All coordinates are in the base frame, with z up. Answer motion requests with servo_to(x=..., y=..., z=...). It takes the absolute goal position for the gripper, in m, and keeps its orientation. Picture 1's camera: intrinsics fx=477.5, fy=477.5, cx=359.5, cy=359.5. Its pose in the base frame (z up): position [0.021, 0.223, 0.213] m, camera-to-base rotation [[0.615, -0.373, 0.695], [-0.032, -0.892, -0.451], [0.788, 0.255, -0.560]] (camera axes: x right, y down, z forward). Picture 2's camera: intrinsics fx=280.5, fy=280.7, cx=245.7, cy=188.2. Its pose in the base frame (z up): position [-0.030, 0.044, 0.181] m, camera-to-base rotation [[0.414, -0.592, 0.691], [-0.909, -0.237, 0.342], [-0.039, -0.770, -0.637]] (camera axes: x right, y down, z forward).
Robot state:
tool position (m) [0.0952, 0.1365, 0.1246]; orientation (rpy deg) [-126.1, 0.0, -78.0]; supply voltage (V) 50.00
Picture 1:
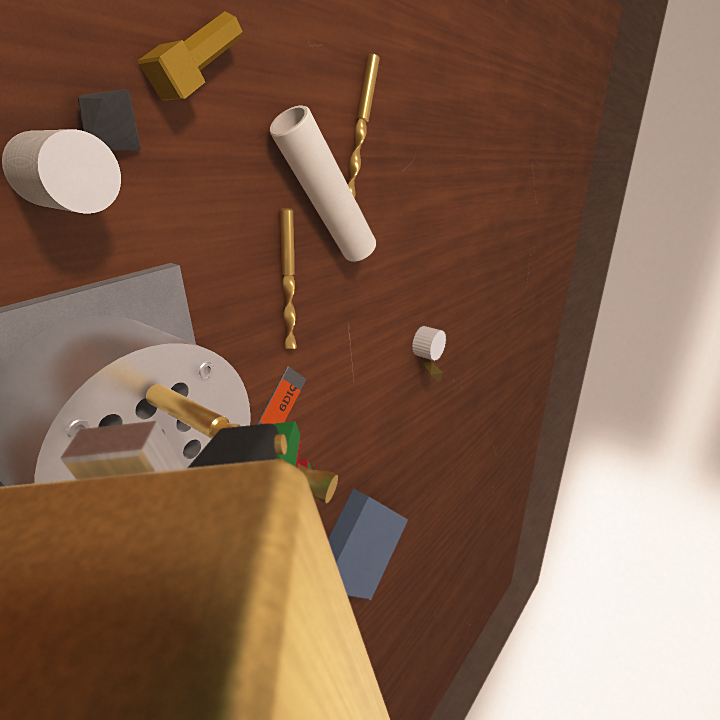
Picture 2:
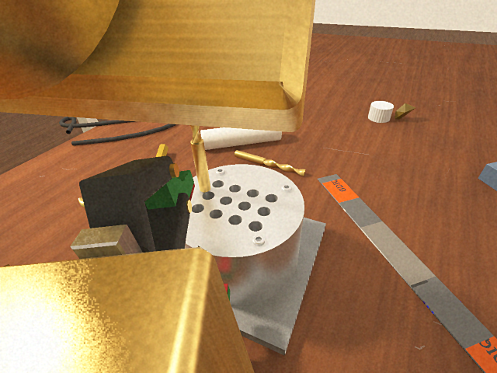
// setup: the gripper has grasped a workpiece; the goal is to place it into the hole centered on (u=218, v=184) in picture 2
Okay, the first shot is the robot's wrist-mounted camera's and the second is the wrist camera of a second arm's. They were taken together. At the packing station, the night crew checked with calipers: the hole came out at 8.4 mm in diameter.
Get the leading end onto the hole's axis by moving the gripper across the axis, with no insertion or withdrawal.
servo_to(x=0.1047, y=0.1319, z=0.1246)
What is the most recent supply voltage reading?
50.00 V
